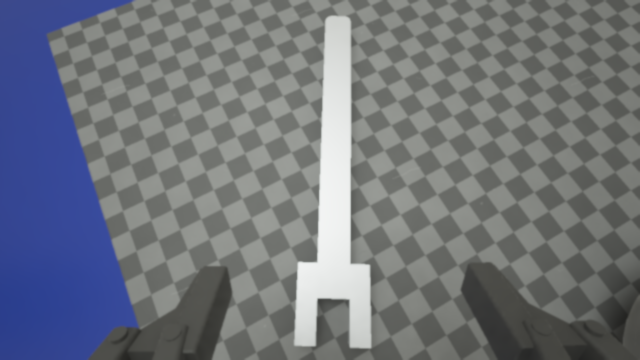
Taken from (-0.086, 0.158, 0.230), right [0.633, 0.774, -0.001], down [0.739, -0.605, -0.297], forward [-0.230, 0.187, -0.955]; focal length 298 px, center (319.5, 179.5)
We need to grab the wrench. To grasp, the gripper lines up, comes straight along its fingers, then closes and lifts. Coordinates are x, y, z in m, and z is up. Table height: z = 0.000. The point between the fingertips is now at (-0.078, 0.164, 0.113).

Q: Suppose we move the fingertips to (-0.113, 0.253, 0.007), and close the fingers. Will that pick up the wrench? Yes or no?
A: No
